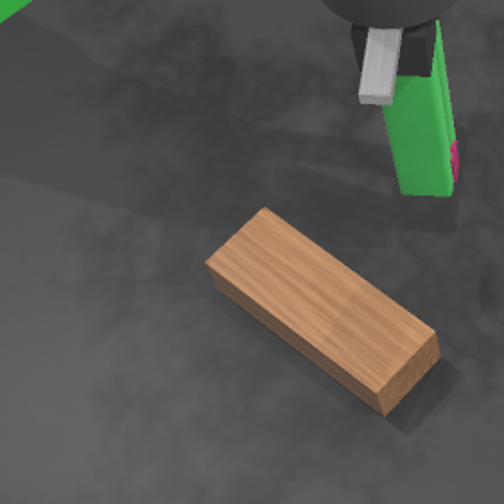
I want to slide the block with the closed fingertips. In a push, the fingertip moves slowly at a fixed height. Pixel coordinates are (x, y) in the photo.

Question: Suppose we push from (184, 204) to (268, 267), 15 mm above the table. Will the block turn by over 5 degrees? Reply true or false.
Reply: false
